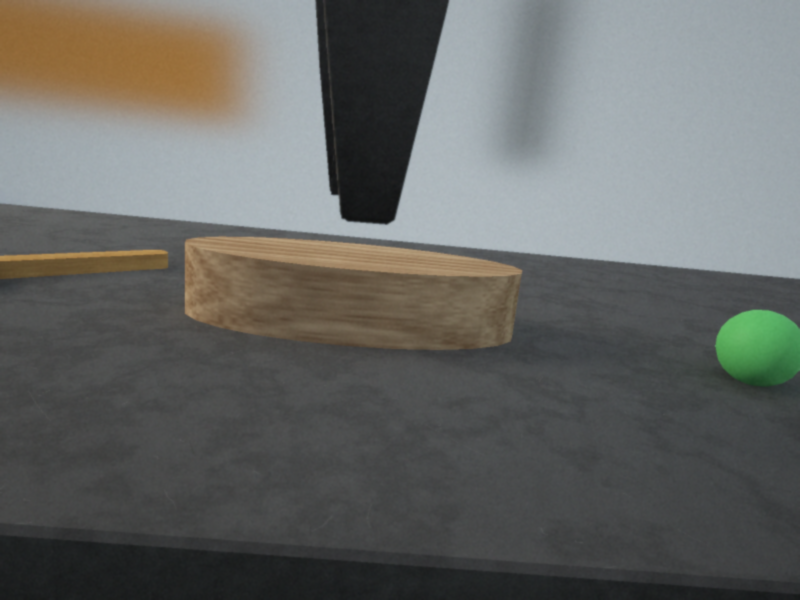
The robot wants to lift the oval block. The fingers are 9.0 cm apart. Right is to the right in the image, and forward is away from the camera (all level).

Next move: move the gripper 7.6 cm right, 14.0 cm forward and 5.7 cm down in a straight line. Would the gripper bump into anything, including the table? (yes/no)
yes
